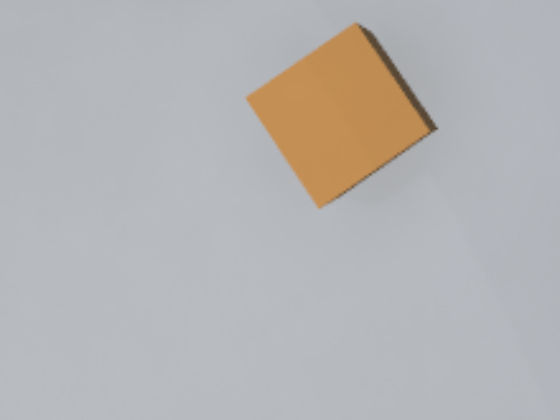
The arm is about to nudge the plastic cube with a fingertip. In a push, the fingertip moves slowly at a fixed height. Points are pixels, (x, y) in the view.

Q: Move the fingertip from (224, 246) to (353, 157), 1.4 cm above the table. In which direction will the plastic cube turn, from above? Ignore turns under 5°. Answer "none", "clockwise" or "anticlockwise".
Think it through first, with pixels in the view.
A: In the view, it goes mostly right.
The center of mass is at (347, 114).
The push's line passes below the center of mass.
Pushing right, below the center of mass, turns it counterclockwise.
Answer: anticlockwise
